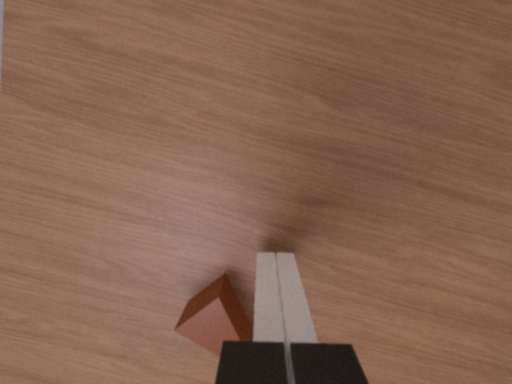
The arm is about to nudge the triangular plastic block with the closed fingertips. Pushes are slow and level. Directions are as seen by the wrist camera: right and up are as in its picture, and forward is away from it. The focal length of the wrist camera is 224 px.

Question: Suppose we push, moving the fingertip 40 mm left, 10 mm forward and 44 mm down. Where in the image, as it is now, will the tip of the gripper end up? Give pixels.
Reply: (219, 316)

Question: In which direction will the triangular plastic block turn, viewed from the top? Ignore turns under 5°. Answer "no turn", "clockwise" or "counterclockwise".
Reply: counterclockwise

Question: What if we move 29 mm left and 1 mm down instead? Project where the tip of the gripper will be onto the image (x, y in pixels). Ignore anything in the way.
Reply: (233, 261)
